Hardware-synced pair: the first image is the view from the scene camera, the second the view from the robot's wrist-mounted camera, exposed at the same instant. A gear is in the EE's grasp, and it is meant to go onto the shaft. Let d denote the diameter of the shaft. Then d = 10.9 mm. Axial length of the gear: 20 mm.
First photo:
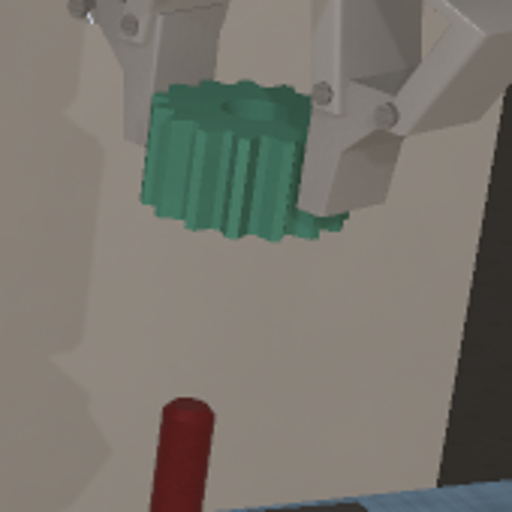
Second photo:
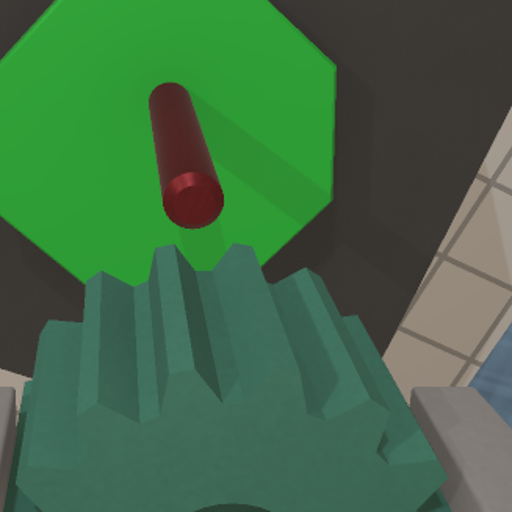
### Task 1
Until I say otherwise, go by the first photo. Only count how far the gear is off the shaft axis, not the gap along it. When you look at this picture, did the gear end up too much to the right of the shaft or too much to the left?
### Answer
right
